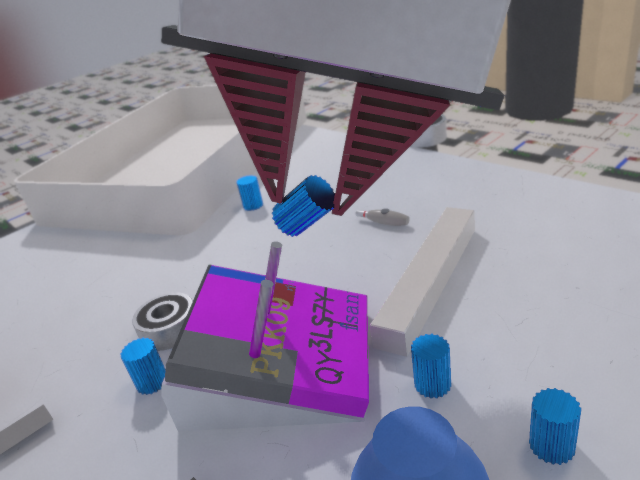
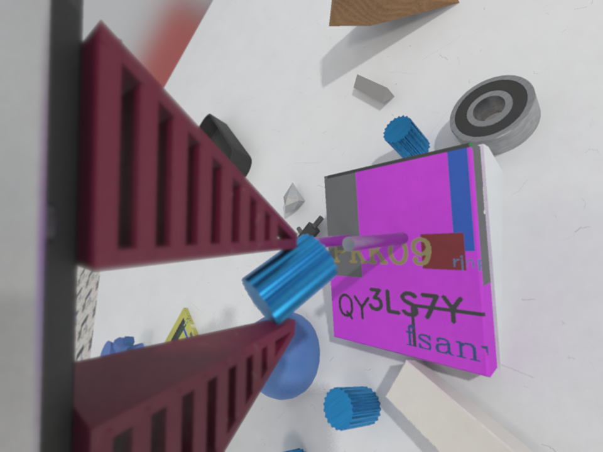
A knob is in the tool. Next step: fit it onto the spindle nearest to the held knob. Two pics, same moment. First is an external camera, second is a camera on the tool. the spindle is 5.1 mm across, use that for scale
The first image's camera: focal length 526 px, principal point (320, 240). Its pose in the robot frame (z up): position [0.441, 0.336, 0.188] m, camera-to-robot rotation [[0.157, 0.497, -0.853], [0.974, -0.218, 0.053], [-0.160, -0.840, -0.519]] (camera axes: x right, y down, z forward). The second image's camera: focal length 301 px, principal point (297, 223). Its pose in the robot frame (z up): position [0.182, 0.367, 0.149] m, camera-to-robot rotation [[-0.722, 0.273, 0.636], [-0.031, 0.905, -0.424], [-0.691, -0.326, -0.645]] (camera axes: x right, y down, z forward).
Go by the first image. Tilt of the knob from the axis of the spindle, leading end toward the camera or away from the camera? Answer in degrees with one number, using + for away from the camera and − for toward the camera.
18
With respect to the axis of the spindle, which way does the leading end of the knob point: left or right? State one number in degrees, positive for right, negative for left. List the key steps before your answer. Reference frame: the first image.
Leading end at (287, 219)
20 mm back along its center line: (315, 196)
If it were straight, that would be at (295, 178)
The difference has a component of 23.5 px right
At about 2.45 px/mm, that's 23.5 / 2.45 = 9.6 mm
Its rear end leans asin(9.6 / 20) = 29° that way, so its leading end points left
Answer: -29
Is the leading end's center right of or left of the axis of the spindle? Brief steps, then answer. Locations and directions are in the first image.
Leading end at (287, 219), spindle at (276, 244)
Gap along the axis ≈ 14.5 mm
Pushed straight on, it lands at (282, 247)
Its miss has a component of 6.0 px right
Scale that way ≈ 2.24 px/mm
Offset = 6.0 / 2.24 = 2.7 mm
Answer: Right
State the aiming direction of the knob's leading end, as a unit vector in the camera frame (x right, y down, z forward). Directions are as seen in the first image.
[-0.62, 0.45, 0.64]
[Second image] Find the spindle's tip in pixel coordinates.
(348, 244)
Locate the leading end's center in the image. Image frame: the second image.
(318, 255)
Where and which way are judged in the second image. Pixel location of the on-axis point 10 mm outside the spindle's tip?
(329, 246)
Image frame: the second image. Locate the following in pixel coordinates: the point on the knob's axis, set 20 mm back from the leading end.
(268, 295)
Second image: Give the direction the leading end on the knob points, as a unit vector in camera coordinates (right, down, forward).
[0.75, -0.52, 0.41]
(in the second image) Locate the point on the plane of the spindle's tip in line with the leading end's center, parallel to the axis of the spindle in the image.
(346, 252)
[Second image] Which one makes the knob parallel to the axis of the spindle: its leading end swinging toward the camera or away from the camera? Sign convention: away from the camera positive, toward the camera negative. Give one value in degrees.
20
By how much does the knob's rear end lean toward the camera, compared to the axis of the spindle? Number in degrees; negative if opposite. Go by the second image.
-20
